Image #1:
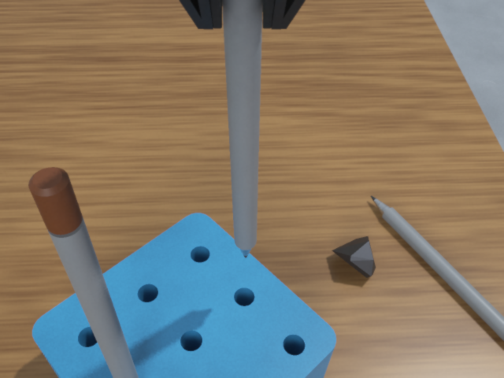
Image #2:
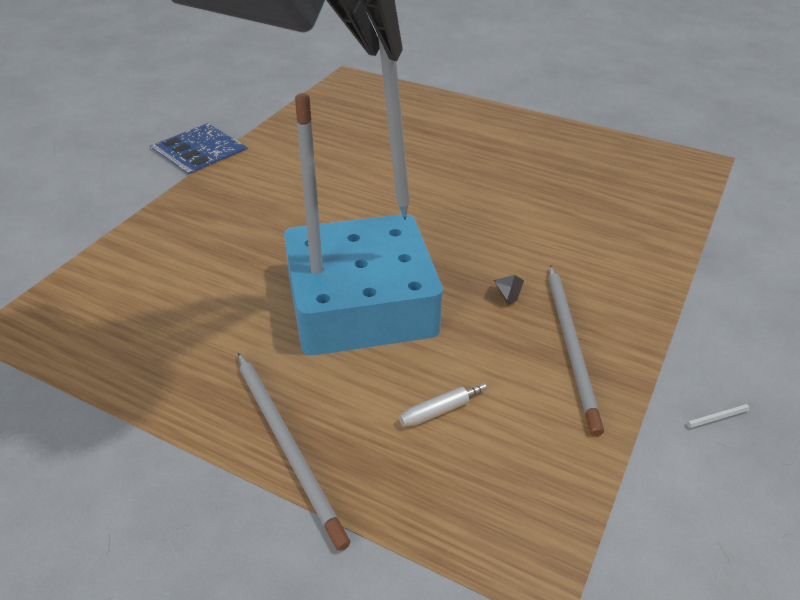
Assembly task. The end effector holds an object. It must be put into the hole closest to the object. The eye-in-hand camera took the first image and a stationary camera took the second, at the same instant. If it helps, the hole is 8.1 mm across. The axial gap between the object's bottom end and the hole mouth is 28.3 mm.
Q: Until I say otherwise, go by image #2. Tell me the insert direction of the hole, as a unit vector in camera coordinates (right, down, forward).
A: [-0.01, 0.75, 0.66]
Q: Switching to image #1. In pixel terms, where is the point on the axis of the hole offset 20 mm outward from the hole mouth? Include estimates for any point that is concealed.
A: [245, 269]
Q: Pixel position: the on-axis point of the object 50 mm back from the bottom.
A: [244, 177]
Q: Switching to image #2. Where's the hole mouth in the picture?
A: [404, 258]
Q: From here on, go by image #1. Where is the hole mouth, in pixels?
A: [244, 296]
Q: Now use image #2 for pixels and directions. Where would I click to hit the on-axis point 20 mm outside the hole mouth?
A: [405, 231]
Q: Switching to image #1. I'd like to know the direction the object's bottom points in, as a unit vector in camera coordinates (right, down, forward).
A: [0.01, 0.55, 0.84]
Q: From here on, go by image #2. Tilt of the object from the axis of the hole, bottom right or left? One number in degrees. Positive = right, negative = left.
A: 5
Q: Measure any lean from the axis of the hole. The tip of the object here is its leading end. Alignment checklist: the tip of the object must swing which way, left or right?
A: left
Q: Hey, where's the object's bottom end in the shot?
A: [405, 219]
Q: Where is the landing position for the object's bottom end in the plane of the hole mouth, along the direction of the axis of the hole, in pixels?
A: [404, 258]
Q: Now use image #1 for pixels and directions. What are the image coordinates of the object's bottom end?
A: [245, 257]
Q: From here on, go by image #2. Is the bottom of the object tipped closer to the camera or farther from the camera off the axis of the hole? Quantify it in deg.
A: farther, 6°
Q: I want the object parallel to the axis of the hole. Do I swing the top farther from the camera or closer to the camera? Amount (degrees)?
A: farther, 6°
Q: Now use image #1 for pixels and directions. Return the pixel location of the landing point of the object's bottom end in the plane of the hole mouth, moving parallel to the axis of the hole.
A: [244, 296]
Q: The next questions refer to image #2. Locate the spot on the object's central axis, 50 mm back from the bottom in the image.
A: [397, 148]
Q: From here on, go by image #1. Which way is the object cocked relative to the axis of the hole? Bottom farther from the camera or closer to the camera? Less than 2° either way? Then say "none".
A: farther
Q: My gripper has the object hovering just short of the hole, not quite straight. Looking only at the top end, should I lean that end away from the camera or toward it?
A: Away from the camera.
